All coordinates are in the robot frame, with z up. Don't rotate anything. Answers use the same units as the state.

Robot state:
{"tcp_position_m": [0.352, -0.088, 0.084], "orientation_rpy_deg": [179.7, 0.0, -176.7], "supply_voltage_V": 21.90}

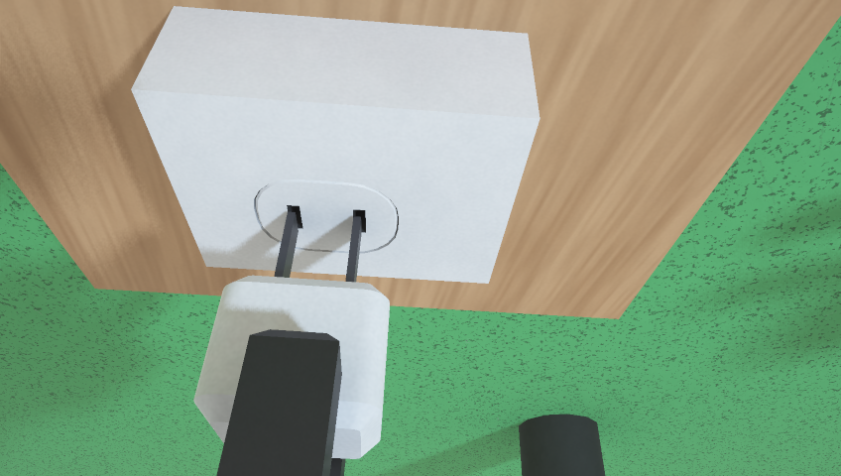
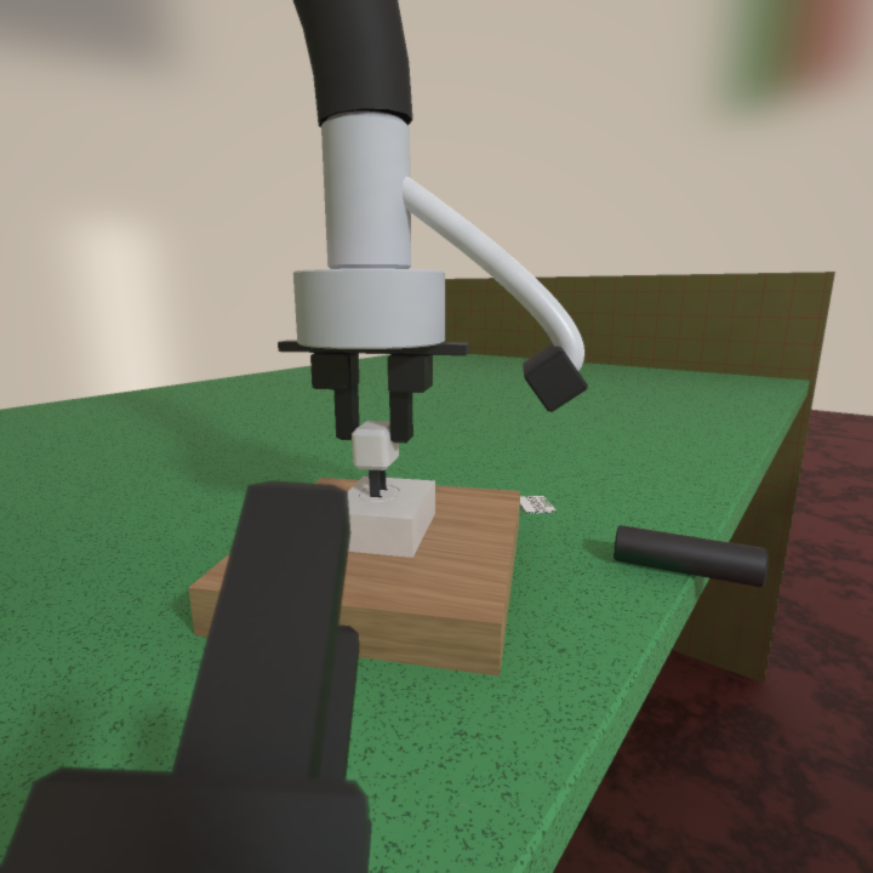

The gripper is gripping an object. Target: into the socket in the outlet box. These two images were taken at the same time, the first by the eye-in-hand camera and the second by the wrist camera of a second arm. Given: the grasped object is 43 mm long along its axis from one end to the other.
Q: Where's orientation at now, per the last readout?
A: [179.7, 0.0, -176.7]

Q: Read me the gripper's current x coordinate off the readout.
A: 0.352 m
